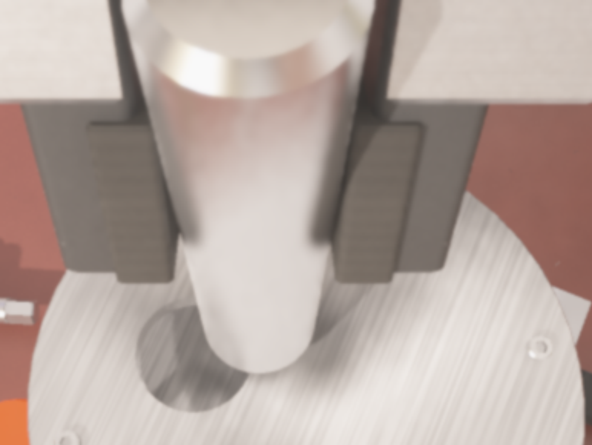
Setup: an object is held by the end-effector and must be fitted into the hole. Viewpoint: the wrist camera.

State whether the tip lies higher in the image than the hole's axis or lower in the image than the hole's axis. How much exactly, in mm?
higher, 5.7 mm

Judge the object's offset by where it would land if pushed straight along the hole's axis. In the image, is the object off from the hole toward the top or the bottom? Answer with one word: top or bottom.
top

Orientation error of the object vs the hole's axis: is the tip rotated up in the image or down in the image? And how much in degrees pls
down, 6 degrees

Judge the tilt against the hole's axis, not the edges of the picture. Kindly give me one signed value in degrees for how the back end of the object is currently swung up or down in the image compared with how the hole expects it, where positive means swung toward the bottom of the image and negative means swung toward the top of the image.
-6°

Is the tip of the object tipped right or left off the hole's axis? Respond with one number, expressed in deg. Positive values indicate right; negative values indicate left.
1

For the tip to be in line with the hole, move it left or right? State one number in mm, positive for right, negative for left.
-12.9

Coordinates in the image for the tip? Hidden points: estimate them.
(259, 323)

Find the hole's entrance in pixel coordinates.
(194, 354)

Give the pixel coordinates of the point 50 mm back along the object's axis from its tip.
(254, 176)

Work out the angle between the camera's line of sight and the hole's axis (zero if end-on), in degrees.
14 degrees

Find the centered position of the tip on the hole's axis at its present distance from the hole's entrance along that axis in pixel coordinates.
(193, 351)

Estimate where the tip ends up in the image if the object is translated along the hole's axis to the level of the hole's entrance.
(259, 326)

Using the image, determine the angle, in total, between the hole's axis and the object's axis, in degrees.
6 degrees
